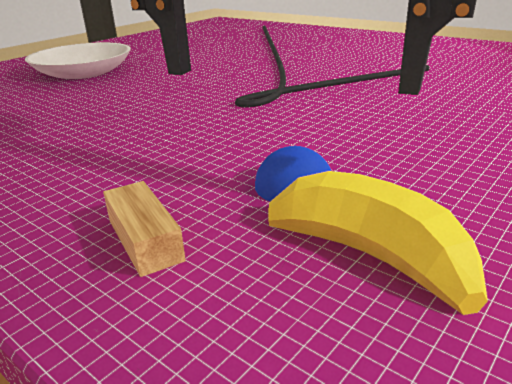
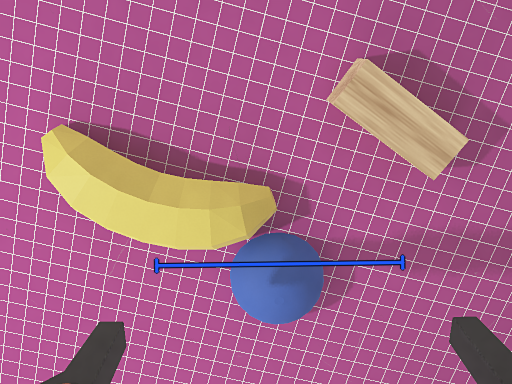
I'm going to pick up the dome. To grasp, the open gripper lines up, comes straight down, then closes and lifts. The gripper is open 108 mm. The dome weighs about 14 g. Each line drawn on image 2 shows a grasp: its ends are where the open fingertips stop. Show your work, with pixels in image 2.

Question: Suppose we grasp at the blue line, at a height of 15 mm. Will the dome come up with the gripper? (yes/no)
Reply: Open fingertips: (156, 265) and (402, 262)
Way in: clear.
The fingers overlap it by 6 mm from their tips.
They meet a corner or a slope.
That's too steep for friction to hold.
Answer: no
